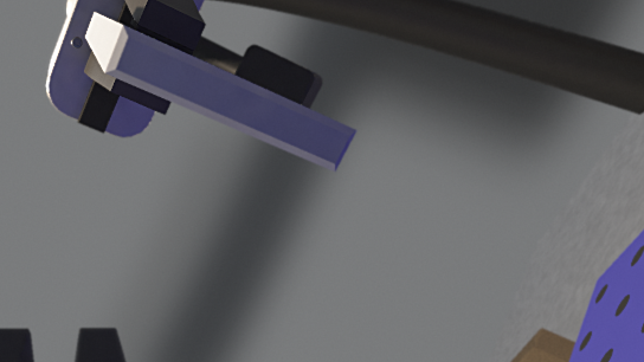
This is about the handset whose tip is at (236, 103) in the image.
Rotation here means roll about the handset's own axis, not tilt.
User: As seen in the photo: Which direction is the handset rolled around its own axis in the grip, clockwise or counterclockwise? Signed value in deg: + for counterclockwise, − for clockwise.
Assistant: 0.6

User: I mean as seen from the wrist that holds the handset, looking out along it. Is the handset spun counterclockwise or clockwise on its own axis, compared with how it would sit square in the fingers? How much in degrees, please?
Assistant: Clockwise, 0.6°
